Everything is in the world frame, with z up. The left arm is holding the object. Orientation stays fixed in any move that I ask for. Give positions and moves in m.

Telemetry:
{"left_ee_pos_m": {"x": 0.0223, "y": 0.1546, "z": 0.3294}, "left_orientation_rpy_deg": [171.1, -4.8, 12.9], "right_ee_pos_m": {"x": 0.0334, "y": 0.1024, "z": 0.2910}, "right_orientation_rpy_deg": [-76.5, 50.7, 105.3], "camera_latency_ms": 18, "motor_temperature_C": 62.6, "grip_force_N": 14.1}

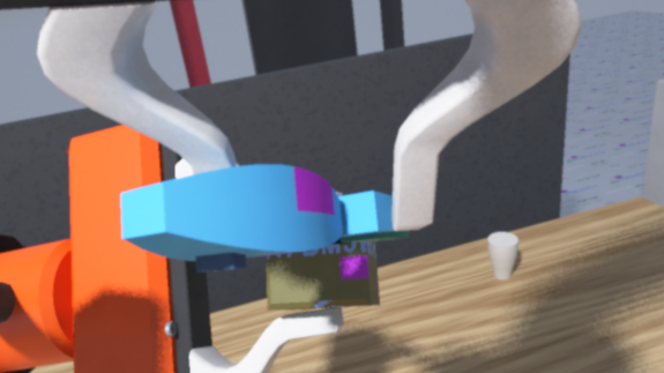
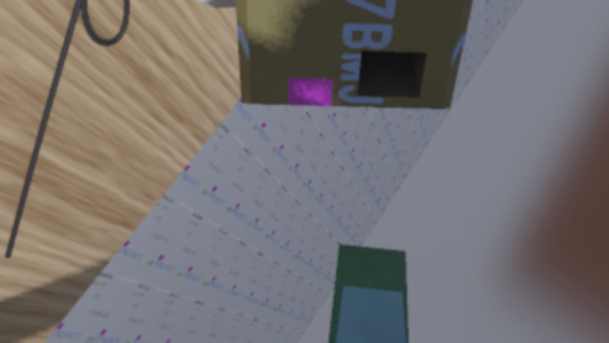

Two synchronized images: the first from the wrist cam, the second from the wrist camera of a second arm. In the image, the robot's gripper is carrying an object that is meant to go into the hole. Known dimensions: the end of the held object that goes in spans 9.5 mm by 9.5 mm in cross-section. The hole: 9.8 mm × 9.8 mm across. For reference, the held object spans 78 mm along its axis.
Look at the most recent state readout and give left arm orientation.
[171.1, -4.8, 12.9]
